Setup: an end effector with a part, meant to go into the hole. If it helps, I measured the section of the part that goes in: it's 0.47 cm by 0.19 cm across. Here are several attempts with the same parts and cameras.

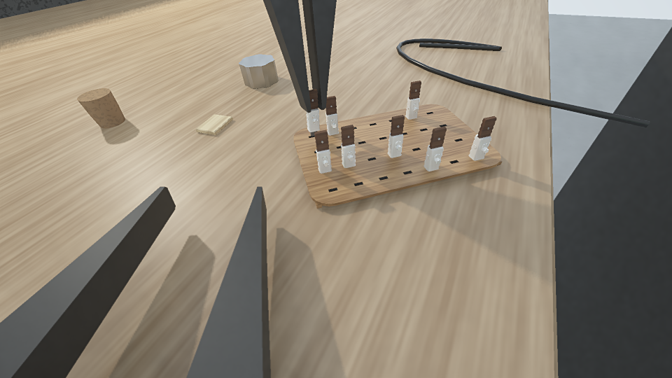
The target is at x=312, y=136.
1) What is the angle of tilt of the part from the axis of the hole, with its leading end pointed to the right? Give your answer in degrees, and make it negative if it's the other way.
-4
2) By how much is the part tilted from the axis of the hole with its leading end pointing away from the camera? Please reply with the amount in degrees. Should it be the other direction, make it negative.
-1
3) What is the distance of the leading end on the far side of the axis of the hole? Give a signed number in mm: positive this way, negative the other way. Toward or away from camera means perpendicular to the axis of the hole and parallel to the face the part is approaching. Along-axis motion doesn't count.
-6
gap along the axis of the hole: 5 mm

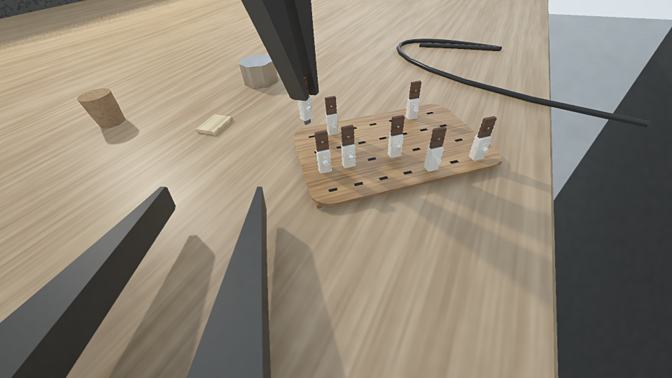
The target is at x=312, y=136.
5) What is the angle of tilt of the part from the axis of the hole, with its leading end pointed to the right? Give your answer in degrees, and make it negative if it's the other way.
0
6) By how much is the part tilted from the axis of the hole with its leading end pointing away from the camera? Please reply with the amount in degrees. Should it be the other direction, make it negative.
0
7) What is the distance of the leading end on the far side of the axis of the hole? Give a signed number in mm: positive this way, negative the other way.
3
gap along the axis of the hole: 9 mm

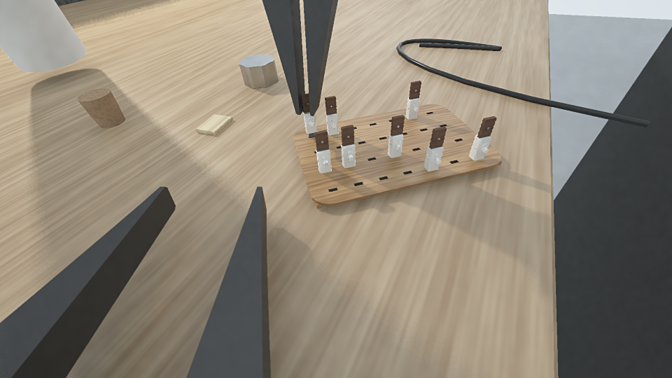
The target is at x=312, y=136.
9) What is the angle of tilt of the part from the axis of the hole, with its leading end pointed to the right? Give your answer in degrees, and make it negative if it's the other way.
0
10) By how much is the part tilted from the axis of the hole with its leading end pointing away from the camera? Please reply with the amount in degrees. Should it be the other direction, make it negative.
0
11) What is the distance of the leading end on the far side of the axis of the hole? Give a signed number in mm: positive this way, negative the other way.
0
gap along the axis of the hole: 0 mm

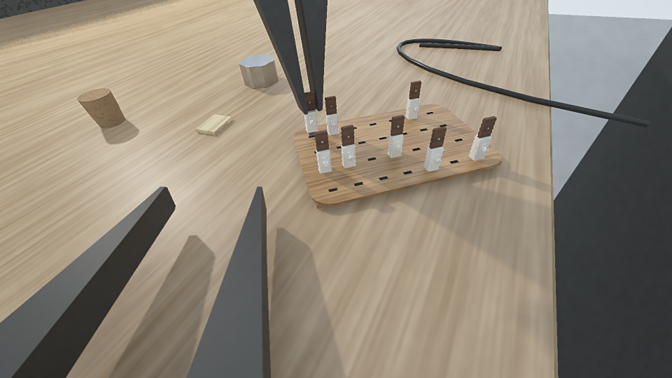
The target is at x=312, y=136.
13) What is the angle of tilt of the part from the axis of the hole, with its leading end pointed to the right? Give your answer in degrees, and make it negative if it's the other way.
-2
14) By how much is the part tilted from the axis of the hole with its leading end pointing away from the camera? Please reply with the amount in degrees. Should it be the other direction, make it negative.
1
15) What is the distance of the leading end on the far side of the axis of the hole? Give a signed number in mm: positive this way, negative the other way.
-1
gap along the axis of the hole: 2 mm

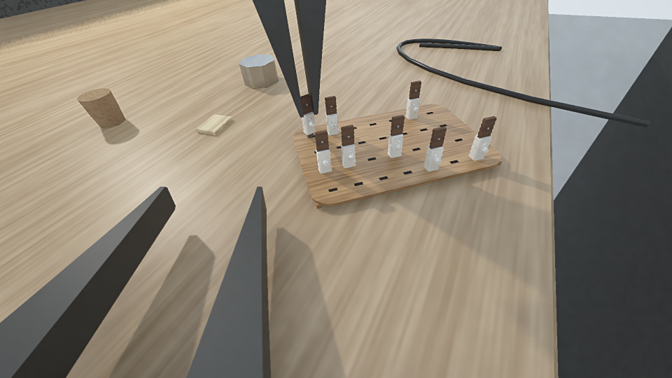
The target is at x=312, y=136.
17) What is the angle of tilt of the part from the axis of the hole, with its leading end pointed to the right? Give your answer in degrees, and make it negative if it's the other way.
0
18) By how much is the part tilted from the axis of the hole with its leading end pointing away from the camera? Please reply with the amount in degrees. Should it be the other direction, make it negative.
3
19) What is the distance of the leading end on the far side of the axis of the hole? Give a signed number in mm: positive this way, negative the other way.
0
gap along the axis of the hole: 0 mm

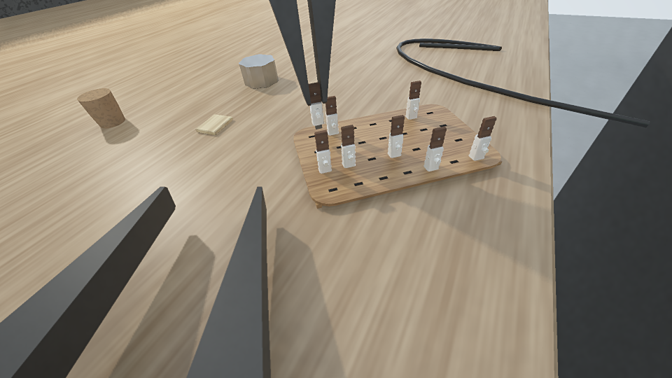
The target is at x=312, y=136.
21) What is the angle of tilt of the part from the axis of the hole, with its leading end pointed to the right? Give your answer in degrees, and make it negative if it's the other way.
0
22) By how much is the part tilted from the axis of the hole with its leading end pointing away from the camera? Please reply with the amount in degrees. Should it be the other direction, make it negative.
2
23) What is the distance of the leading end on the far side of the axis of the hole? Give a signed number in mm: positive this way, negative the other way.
-6
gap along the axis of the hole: 10 mm

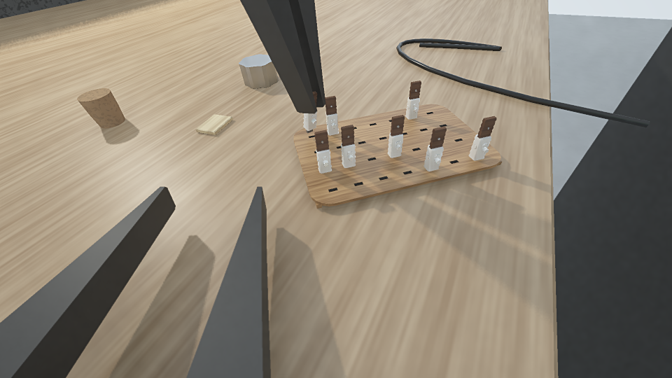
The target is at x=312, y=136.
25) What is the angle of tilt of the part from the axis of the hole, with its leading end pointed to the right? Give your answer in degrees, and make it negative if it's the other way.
-8
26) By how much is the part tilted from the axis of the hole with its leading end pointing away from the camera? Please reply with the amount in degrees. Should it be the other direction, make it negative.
12
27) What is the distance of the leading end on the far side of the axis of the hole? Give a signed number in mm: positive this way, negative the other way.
1
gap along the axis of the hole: 4 mm
